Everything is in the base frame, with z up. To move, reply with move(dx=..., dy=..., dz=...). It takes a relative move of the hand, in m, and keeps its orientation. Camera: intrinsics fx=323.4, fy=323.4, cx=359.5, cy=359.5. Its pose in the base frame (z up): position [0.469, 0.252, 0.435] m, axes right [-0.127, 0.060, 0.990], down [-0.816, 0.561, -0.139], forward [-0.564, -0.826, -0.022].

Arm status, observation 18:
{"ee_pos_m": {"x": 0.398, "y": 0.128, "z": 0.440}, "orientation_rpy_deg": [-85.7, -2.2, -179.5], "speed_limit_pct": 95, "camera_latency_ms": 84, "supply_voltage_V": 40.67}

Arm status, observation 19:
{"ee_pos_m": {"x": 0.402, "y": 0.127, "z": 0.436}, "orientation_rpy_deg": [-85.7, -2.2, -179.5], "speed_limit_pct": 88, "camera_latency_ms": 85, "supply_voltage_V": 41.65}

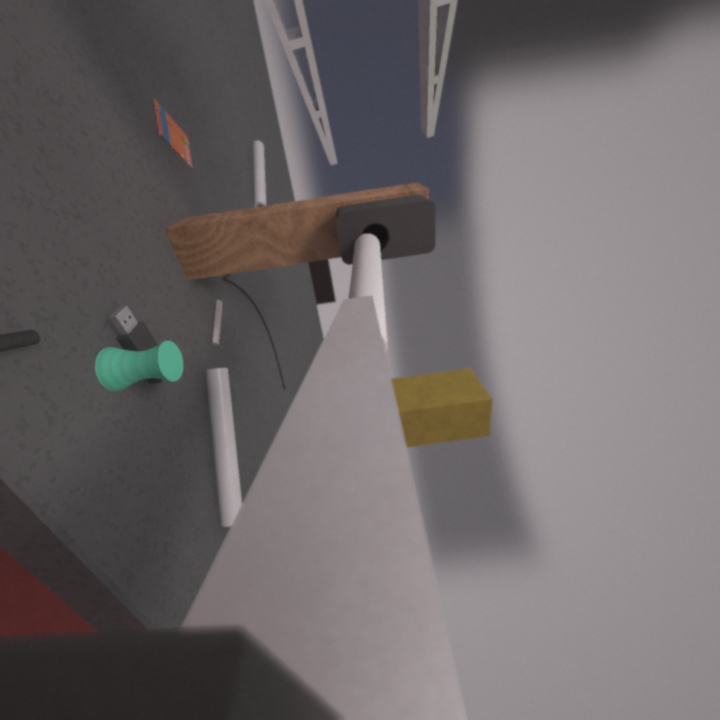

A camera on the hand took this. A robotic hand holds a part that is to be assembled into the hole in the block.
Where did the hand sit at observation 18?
{"x": 0.398, "y": 0.128, "z": 0.440}
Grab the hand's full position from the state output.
{"x": 0.402, "y": 0.127, "z": 0.436}
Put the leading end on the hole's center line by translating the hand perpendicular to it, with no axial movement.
move(dx=0.004, dy=0.000, dz=0.006)
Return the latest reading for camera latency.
85 ms
